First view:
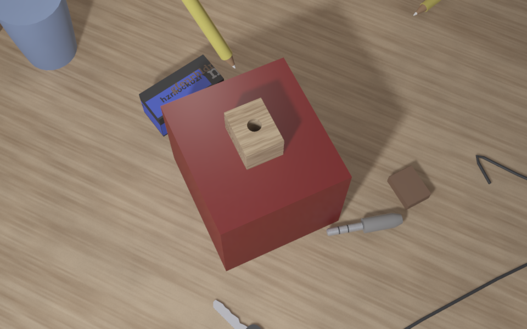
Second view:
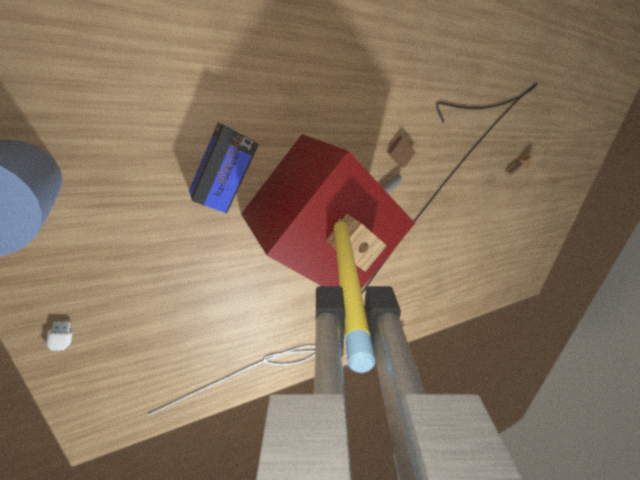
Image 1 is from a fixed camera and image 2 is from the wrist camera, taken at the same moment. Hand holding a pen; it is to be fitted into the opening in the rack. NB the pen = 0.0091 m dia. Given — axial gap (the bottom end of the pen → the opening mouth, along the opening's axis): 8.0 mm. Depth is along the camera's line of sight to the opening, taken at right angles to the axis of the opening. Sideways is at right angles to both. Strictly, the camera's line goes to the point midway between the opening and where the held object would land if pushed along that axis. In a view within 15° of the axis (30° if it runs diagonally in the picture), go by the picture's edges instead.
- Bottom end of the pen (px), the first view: [235, 67]
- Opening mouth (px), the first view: [254, 125]
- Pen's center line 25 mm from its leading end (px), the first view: [219, 44]
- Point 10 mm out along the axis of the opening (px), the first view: [254, 118]
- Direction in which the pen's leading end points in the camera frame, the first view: [0.39, 0.54, 0.75]
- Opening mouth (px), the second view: [363, 247]
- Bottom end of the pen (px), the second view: [339, 219]
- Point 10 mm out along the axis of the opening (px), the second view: [370, 253]
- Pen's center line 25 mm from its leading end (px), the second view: [342, 235]
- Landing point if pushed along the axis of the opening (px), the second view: [334, 215]
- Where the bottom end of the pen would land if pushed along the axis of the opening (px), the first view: [235, 73]

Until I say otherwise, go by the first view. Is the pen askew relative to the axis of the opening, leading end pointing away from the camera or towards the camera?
Towards

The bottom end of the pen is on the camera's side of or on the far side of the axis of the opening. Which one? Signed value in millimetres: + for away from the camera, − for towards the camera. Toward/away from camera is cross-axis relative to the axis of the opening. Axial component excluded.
+42.0

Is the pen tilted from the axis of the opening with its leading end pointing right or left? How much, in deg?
23° right

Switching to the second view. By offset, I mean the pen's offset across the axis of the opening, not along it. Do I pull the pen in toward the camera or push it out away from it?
Push it out away from the camera, 43.4 mm.

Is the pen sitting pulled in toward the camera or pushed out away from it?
Pulled in toward the camera, 43.4 mm.
